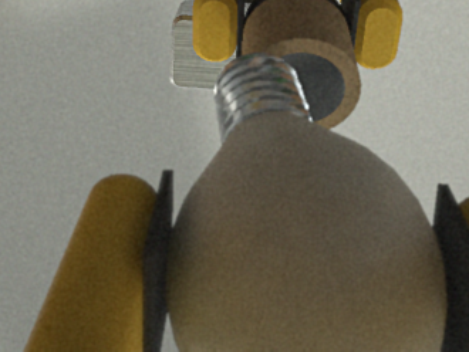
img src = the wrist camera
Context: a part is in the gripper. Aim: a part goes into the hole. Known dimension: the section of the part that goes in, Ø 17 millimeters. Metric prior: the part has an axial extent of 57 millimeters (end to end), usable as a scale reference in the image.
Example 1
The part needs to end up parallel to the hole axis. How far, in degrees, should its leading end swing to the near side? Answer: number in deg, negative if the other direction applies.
-2

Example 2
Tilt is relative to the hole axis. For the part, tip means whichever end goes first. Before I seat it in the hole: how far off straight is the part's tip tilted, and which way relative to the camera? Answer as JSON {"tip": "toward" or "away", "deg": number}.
{"tip": "toward", "deg": 2}

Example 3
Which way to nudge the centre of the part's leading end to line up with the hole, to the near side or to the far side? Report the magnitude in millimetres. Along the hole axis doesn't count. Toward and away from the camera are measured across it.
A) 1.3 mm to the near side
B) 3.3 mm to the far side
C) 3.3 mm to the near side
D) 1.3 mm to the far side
B

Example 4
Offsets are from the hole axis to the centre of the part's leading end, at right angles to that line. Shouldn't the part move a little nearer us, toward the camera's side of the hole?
No

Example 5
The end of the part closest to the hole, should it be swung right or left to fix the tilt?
It should be swung right.

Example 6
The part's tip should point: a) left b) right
b
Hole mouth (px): (300, 89)
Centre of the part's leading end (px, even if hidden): (254, 84)
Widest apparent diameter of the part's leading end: 77 px
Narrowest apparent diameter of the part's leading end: 60 px
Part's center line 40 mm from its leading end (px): (304, 278)
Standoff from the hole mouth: 2.2 mm
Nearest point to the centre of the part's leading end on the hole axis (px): (301, 96)
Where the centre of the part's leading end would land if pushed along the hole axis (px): (254, 77)
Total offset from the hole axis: 9.7 mm
